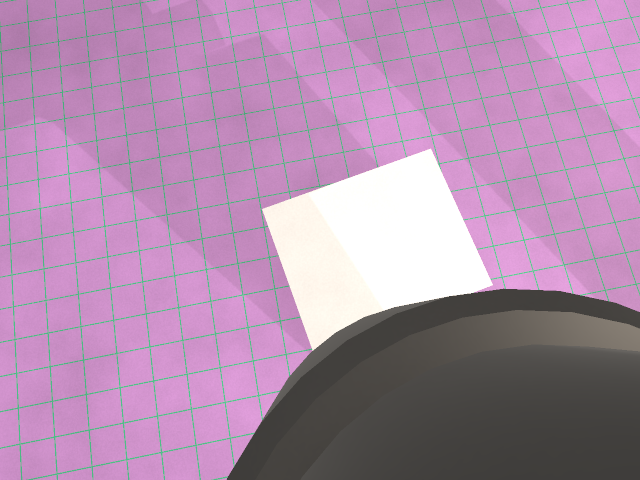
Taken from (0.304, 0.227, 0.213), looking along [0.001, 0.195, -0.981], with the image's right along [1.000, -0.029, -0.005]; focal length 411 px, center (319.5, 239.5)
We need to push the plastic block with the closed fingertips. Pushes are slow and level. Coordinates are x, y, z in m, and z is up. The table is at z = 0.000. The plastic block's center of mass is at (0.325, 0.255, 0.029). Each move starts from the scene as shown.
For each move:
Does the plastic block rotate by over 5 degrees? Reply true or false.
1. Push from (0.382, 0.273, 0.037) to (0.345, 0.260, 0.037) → false
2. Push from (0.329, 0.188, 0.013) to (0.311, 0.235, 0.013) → true
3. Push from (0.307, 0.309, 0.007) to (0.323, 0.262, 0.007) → false
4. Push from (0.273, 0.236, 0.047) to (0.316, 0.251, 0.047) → false
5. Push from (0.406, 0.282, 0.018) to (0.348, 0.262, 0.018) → false
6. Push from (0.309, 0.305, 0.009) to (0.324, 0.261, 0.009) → false
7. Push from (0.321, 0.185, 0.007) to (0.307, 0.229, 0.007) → true
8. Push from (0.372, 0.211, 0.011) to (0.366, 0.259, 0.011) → true
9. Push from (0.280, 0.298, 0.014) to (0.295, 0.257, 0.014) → true
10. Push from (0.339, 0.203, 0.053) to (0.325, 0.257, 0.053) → false
